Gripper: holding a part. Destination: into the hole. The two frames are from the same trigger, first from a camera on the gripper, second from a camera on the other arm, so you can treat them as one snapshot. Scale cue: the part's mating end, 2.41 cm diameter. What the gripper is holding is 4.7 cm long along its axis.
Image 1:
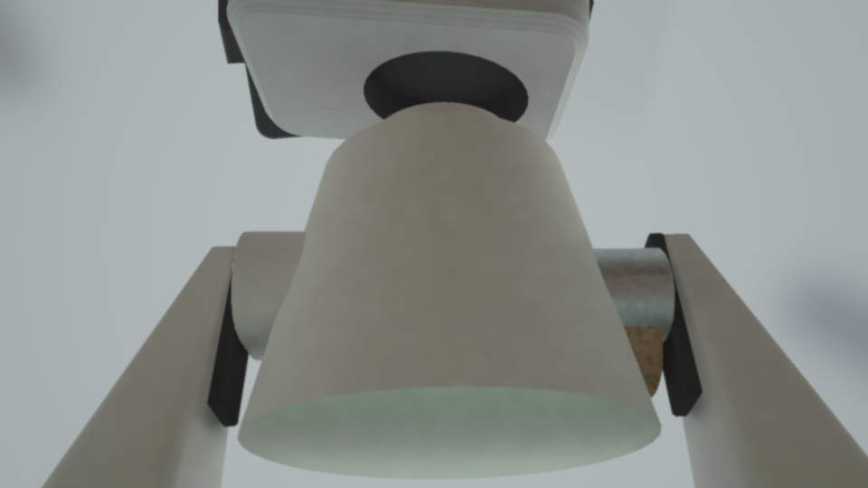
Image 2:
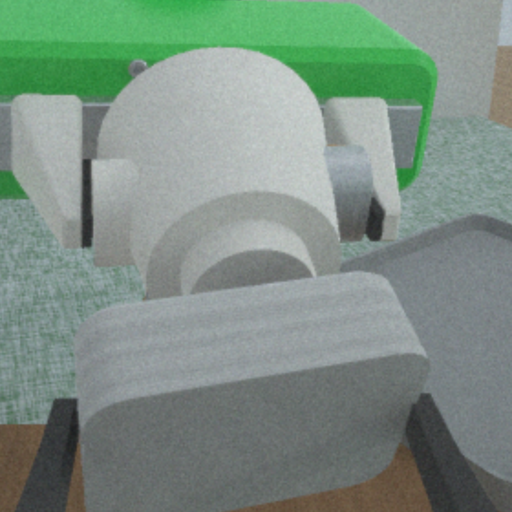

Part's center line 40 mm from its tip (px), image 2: (216, 166)
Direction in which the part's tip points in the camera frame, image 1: [-0.01, -0.89, 0.46]
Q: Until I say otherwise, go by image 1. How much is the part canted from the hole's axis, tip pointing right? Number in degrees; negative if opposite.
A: -5
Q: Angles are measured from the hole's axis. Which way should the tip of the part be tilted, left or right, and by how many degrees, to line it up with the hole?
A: Right, 5 degrees
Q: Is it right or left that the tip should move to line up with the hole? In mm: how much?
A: 0.0 mm
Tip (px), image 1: (441, 147)
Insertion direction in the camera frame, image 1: [0.07, -0.94, 0.33]
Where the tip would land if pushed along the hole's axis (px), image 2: (264, 336)
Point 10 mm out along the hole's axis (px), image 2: (247, 295)
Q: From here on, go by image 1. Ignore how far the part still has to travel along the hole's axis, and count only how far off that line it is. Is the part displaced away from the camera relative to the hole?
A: Yes
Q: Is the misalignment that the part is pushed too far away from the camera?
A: Yes
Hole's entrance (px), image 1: (445, 99)
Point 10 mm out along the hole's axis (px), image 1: (441, 155)
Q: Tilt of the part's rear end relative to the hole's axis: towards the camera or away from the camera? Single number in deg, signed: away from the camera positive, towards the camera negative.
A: -8
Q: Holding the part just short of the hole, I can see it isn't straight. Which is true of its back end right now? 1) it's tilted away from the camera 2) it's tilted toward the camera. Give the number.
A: 2
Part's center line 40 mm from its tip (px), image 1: (447, 394)
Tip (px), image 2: (252, 299)
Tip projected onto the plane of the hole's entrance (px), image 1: (445, 106)
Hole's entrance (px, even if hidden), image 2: (263, 344)
